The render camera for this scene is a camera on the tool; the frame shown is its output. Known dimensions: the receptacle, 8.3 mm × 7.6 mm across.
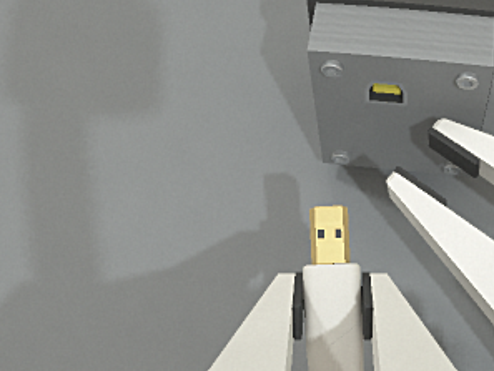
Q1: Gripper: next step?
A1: Tilt the held connector's back end 10.6 degrees left and 16.5 degrees to the near side, pivoting on its tip. Roll it 3.8 degrees counterclockwise, as seen from its back end. Shift the held connector 9.2 mm right and 6.1 mm to the far side. Then guide it straight in.
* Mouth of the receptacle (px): (386, 93)
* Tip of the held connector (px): (328, 208)
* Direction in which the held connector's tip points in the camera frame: [-0.05, -0.99, 0.12]
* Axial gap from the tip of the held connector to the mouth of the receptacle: 34.5 mm
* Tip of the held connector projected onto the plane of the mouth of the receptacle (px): (349, 73)
